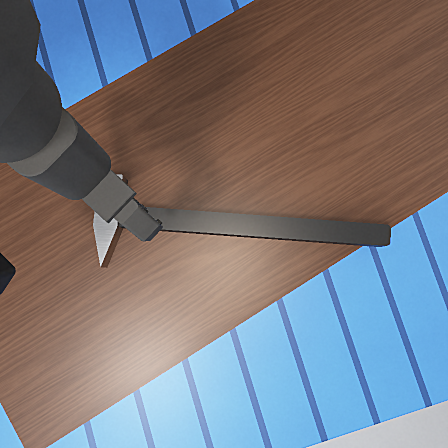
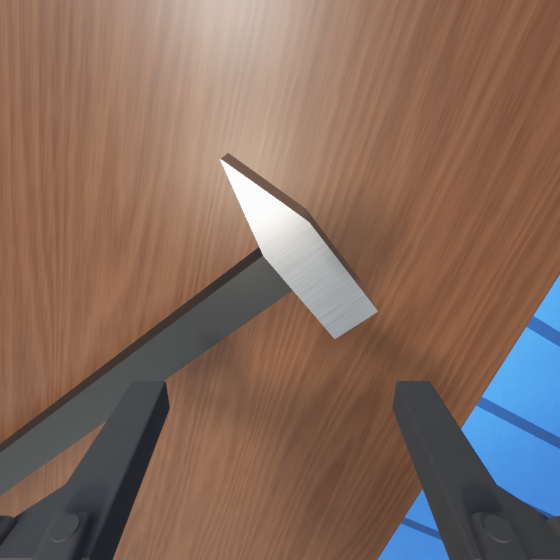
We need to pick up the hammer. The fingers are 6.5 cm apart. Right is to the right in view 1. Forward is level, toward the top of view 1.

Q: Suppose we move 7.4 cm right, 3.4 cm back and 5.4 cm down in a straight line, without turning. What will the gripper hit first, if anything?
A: Nothing
